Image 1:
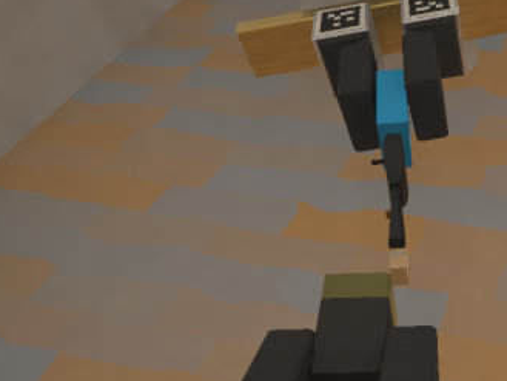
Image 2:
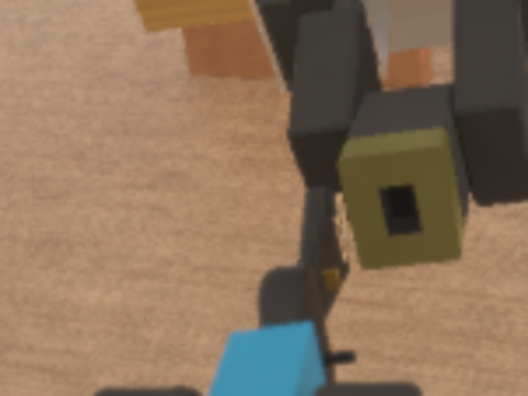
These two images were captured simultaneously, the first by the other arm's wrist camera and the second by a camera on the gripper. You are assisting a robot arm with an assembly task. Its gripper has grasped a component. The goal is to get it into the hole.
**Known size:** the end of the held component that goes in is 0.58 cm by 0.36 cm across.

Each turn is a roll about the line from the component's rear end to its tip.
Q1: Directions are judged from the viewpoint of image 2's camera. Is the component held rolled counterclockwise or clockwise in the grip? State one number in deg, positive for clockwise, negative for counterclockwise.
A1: -7
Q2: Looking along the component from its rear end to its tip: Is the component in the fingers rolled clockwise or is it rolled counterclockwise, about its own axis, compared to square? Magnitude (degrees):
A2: counterclockwise, 7°
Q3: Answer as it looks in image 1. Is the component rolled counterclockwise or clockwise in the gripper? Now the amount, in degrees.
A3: clockwise, 7°
